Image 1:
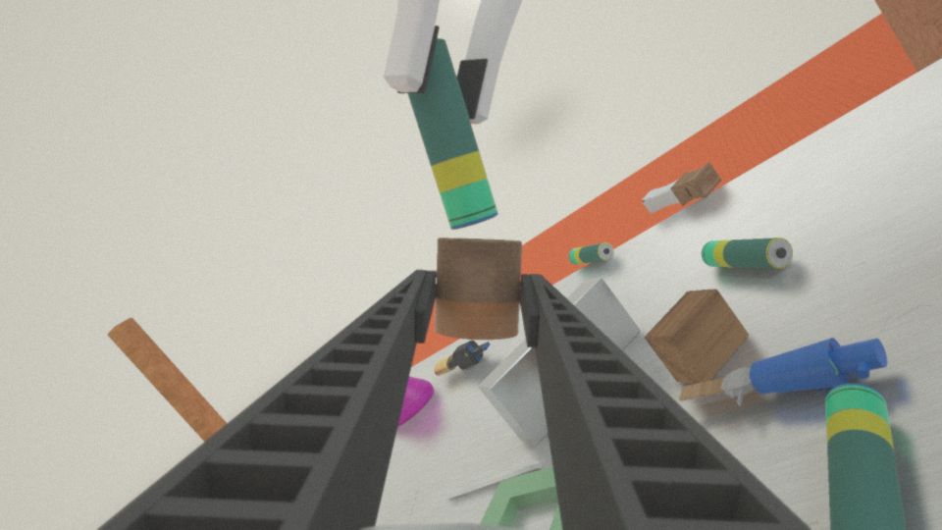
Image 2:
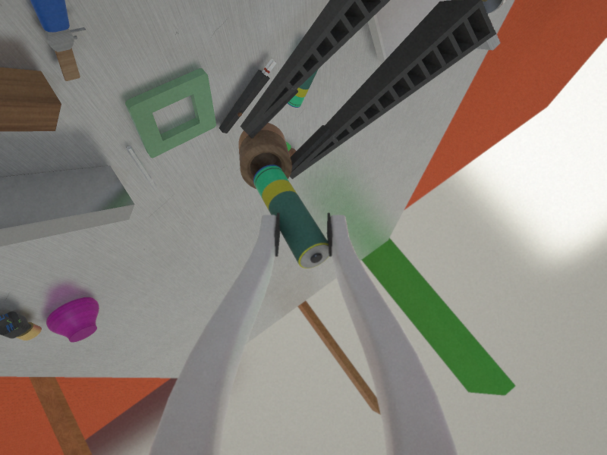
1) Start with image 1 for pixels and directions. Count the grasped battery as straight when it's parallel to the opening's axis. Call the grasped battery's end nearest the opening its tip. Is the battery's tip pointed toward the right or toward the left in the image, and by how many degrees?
Toward the right, 19°

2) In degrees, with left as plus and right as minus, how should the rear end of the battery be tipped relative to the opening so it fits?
-19°

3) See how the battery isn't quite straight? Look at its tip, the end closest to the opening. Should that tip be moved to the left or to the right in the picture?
Left

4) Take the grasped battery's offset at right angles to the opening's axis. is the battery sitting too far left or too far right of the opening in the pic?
too far left

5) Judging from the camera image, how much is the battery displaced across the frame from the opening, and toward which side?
2 mm toward the left

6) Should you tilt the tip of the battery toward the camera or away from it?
toward

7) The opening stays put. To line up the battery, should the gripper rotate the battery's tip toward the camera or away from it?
Rotate the tip 5° toward the camera.

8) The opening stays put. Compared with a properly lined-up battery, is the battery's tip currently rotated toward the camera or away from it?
The tip is rotated 5° away from the camera.

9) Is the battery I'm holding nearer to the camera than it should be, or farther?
It's farther than it should be.
